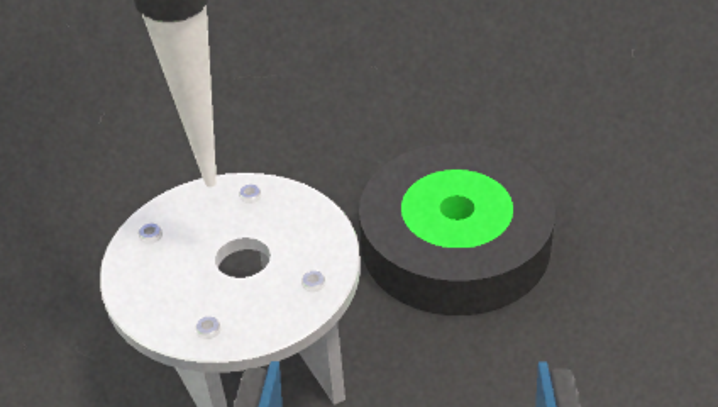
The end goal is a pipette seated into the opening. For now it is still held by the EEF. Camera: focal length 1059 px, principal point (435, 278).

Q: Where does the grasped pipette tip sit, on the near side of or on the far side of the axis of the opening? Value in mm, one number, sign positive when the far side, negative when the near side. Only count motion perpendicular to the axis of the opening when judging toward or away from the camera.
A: +2
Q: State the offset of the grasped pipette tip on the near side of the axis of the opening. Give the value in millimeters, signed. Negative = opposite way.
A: -2
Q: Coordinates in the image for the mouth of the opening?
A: (242, 257)
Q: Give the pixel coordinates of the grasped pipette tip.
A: (210, 183)
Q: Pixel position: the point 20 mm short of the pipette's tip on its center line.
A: (193, 102)
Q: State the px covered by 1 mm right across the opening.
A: 4.9
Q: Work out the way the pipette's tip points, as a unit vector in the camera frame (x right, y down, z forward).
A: [0.00, 0.67, 0.74]
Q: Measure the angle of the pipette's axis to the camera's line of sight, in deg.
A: 48
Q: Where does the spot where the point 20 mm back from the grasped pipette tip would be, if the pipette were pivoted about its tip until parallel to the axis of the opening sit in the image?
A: (193, 102)
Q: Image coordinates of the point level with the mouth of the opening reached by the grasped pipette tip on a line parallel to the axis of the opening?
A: (225, 252)
